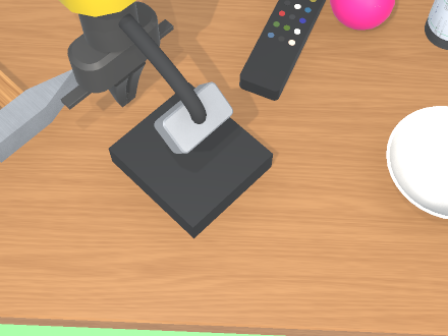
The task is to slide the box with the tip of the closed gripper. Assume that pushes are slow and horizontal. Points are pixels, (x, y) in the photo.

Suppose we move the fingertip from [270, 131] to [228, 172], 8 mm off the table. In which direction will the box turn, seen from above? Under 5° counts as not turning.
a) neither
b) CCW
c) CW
c
